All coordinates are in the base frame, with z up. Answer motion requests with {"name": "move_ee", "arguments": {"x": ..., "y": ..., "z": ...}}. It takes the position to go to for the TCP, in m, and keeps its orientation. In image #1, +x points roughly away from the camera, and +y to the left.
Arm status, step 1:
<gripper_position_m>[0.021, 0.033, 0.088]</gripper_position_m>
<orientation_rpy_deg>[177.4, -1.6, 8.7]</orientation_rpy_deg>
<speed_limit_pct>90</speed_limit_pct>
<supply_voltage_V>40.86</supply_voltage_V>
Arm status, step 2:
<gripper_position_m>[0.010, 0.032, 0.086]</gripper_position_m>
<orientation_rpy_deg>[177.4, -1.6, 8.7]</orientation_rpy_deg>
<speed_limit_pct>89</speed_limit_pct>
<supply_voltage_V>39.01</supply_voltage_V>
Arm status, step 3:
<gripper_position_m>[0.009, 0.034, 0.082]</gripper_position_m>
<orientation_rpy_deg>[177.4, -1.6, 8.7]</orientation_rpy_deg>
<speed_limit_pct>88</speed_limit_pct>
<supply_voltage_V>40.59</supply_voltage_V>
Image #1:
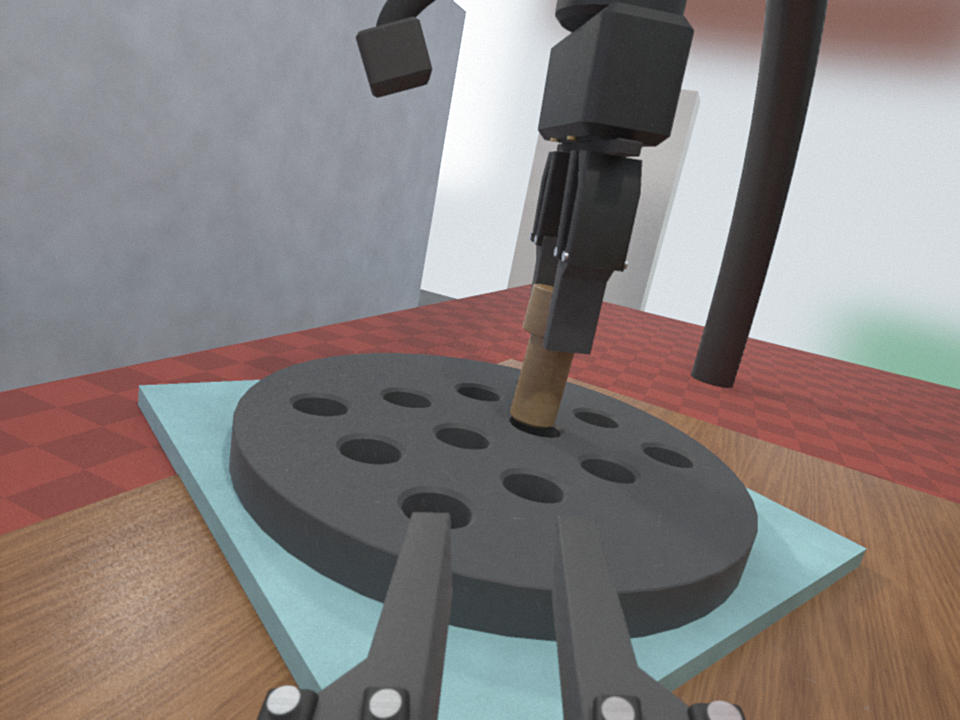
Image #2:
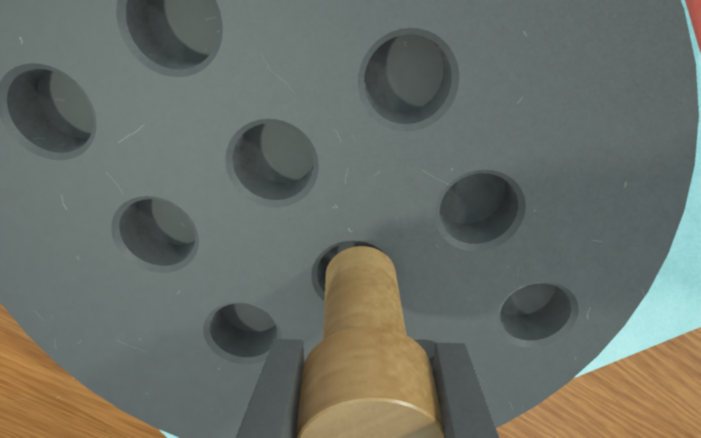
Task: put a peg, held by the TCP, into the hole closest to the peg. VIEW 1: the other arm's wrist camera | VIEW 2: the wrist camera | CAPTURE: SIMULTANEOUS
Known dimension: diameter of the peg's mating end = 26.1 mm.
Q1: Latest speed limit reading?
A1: 88%
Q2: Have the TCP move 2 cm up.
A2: {"name": "move_ee", "arguments": {"x": 0.009, "y": 0.034, "z": 0.102}}
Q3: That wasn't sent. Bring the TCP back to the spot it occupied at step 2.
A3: {"name": "move_ee", "arguments": {"x": 0.010, "y": 0.032, "z": 0.086}}
